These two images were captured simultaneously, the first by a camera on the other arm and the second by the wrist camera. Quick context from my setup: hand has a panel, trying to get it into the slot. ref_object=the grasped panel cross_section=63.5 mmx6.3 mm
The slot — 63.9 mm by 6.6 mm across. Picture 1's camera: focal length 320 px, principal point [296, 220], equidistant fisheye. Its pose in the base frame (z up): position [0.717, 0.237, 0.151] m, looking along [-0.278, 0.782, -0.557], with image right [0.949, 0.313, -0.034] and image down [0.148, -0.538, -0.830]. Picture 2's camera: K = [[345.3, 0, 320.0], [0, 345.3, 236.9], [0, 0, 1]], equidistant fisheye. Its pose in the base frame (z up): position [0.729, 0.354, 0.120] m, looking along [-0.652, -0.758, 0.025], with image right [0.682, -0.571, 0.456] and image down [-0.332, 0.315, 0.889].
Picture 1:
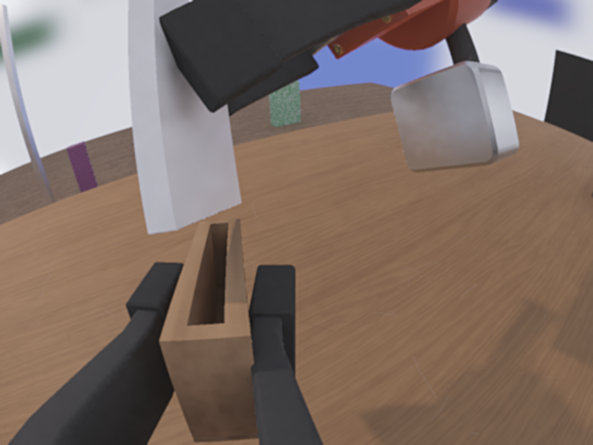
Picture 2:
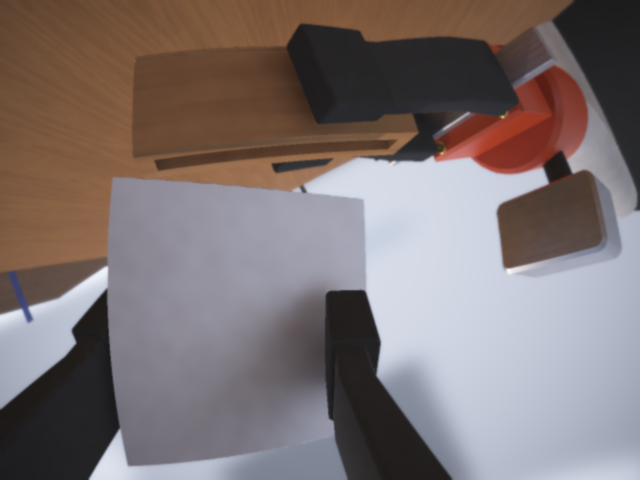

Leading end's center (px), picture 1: [209, 213]
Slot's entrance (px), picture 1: [214, 256]
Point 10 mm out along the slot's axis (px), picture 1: [210, 219]
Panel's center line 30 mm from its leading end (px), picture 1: [194, 111]
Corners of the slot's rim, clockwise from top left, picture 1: [210, 223], [228, 222], [224, 323], [186, 325]
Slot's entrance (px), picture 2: [284, 150]
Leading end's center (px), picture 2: [247, 190]
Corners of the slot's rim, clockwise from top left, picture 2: [153, 160], [398, 139], [387, 149], [157, 170]
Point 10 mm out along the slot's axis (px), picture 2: [291, 187]
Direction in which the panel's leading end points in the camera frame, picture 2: [-0.02, -0.99, 0.10]
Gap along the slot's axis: 8.9 mm
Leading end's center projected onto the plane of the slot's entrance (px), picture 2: [242, 156]
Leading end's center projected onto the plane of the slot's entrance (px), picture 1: [212, 243]
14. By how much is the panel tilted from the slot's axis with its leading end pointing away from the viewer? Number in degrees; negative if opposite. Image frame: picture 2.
-3
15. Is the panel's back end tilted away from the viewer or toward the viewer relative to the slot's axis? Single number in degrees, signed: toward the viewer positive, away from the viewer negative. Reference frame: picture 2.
-3
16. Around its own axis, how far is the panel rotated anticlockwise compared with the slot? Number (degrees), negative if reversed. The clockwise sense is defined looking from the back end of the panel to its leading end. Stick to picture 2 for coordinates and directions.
-11
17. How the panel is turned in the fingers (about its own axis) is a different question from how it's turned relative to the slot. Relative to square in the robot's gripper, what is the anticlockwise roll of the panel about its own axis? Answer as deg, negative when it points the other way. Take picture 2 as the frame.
-27
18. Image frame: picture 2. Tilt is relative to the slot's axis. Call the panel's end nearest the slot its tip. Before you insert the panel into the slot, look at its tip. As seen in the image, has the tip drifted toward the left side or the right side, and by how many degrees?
The right side, 11 degrees
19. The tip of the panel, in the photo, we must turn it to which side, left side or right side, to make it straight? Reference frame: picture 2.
left
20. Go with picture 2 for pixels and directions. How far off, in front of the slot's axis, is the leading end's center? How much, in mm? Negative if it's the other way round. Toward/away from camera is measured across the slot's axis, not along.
1.1
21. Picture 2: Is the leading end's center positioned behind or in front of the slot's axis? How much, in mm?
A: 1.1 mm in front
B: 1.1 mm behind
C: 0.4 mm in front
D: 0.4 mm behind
A
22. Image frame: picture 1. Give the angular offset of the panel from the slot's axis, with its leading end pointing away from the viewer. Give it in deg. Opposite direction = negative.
-10
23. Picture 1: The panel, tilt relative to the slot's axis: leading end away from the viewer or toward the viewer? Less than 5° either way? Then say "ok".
Toward
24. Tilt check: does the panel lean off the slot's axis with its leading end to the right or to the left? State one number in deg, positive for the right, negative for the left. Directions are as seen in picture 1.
4
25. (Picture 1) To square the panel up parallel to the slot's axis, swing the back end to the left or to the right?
Right
